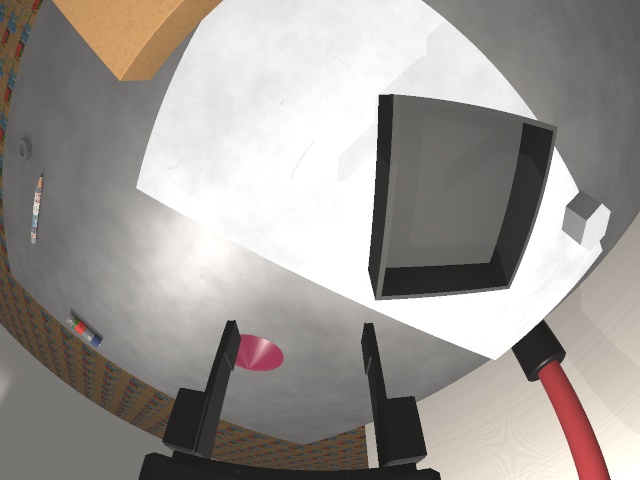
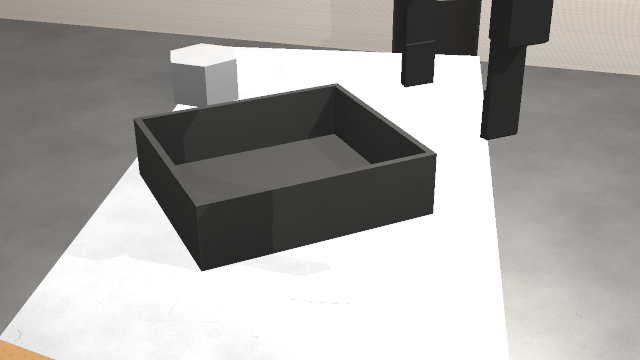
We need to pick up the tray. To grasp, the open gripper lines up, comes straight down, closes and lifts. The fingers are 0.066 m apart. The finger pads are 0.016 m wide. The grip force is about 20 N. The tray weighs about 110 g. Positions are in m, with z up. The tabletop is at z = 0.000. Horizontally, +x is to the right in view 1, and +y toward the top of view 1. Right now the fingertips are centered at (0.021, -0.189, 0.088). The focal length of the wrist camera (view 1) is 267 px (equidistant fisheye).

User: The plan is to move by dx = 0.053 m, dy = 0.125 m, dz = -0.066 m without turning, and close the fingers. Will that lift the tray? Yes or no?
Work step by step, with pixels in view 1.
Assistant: Open fingertips: (336, 72) and (447, 84)
Their height above the table: 0.022 m
Way in: clear.
Between the pads: nothing. They close 0.002 m to the side of it.
Answer: No
